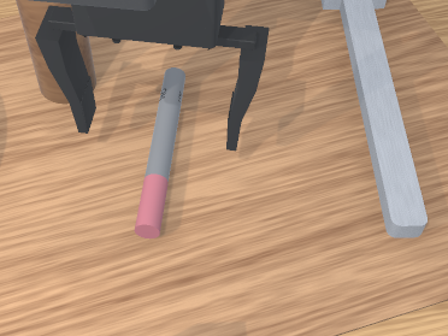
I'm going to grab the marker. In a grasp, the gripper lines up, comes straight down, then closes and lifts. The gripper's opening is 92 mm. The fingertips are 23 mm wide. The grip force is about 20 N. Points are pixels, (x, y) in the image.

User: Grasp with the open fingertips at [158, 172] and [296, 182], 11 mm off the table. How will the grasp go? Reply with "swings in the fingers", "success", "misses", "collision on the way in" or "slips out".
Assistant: collision on the way in
